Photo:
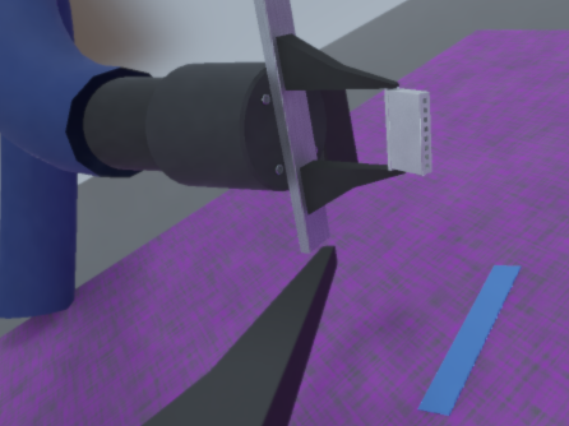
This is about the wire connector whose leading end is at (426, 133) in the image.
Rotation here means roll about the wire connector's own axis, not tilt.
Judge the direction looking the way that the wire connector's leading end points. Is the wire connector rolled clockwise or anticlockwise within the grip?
Anticlockwise
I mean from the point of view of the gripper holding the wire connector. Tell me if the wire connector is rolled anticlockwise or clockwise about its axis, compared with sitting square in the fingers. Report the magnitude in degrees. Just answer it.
Anticlockwise, 5.4°
